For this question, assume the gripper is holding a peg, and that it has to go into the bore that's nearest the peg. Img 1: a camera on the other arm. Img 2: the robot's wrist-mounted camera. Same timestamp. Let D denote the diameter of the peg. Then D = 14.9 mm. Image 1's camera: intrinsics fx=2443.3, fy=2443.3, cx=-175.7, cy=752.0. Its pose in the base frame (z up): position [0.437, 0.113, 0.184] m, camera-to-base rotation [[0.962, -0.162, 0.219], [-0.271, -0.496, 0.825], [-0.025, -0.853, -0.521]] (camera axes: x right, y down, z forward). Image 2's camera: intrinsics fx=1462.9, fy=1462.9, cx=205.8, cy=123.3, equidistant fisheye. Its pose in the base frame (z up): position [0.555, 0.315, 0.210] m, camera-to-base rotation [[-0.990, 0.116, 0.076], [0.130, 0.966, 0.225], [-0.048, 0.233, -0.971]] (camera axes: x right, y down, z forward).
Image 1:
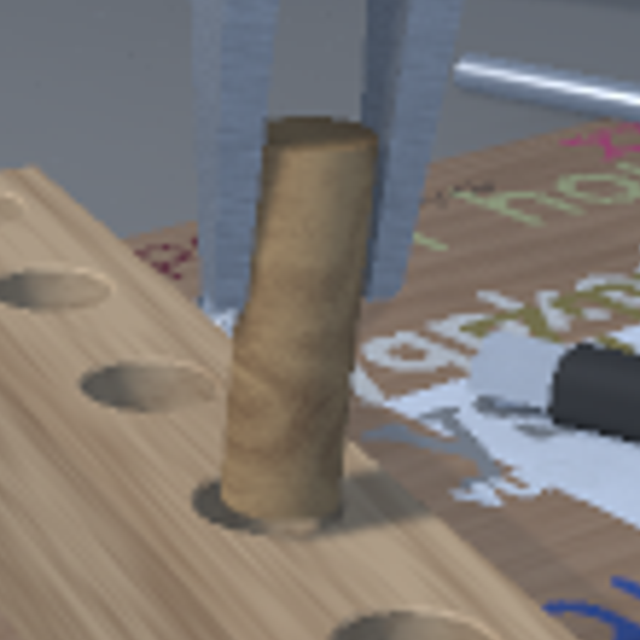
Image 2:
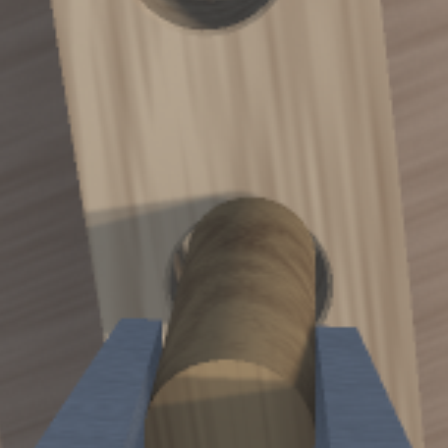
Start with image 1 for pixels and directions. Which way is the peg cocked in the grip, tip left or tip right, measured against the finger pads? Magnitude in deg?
left, 1°
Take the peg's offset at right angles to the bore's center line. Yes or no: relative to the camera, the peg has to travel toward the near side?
No
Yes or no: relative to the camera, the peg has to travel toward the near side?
No
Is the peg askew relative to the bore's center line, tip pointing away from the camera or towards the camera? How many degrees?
towards, 2°
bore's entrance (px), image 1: (269, 501)
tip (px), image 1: (279, 496)
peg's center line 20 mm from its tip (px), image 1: (293, 346)
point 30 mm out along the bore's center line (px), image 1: (286, 278)
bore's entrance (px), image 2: (248, 287)
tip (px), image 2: (251, 257)
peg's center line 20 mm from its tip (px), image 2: (243, 323)
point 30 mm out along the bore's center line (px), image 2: (242, 389)
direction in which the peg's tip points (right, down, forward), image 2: [0.07, -0.25, 0.97]
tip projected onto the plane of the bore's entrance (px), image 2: (251, 250)
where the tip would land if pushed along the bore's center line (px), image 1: (277, 516)
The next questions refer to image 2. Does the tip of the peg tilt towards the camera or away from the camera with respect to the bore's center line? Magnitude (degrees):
towards, 1°
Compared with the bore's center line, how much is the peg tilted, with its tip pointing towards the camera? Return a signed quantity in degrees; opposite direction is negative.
1
